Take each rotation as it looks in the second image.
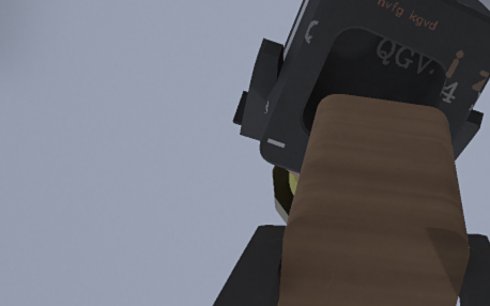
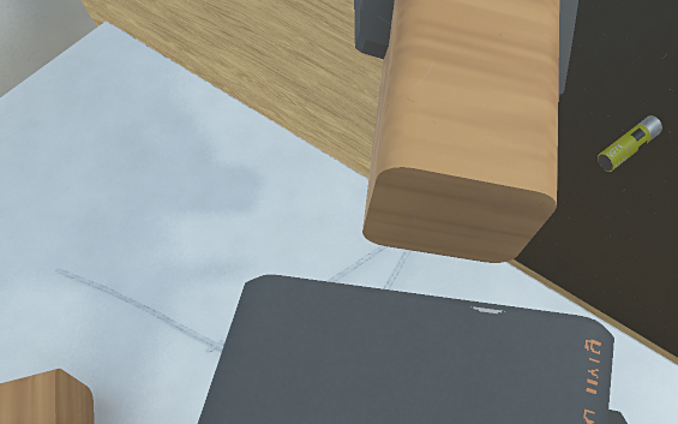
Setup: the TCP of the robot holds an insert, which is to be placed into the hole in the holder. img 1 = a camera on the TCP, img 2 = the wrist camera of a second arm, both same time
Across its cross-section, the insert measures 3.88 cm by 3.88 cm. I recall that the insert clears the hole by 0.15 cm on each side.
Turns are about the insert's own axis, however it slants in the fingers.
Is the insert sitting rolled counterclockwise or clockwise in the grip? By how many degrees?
5.1° counterclockwise
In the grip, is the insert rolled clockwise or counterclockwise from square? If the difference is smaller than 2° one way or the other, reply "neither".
counterclockwise
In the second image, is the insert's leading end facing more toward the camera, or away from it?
toward
